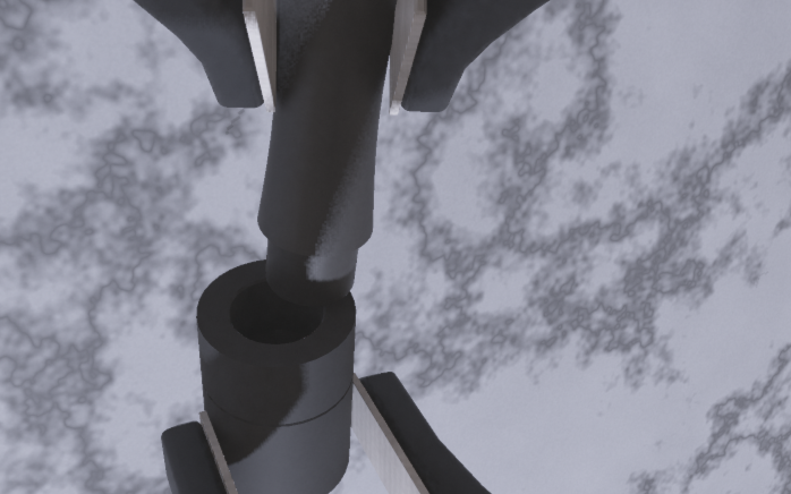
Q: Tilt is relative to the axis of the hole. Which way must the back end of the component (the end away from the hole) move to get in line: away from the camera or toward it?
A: Toward it

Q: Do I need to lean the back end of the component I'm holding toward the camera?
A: Yes.

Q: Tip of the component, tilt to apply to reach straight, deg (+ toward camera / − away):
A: -2.0°

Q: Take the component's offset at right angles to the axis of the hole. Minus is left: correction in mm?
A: -5 mm

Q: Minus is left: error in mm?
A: 5 mm

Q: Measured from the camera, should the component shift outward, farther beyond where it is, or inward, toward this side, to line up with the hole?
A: Inward

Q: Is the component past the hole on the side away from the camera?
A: Yes

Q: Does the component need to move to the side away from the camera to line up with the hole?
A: No

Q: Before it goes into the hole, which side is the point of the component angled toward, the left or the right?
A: It's angled toward the left.

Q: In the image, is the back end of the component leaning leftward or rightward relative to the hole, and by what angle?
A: Rightward, 4.3°

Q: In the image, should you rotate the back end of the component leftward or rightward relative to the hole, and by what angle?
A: Leftward, 4.3°
